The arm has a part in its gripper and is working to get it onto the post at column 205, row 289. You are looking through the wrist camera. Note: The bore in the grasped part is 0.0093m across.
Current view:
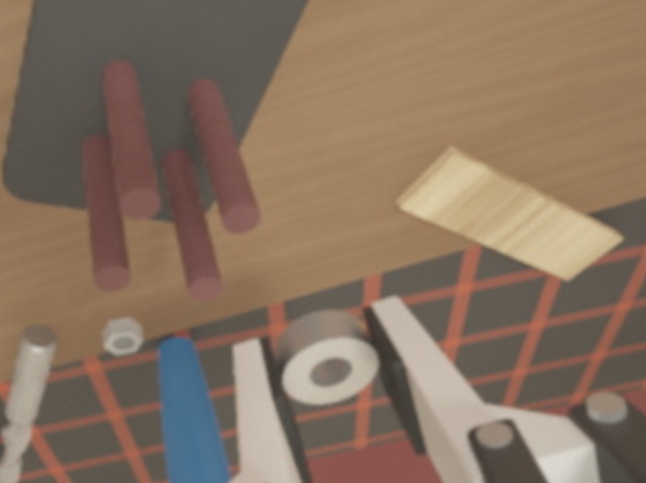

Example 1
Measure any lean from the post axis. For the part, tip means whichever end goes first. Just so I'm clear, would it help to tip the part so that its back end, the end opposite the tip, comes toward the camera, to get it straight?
No

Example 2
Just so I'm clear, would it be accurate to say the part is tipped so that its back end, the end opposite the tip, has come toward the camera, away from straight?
Yes
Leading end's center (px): (319, 342)
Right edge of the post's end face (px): (223, 284)
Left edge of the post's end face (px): (188, 294)
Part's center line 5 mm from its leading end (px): (325, 359)
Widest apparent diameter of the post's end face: 36 px
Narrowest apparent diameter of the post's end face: 23 px
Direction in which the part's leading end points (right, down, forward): [-0.11, -0.64, 0.76]
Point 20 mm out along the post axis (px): (221, 357)
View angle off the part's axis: 49°
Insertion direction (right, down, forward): [-0.14, -0.73, 0.67]
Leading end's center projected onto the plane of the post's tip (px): (294, 270)
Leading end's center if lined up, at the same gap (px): (222, 363)
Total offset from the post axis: 21.6 mm
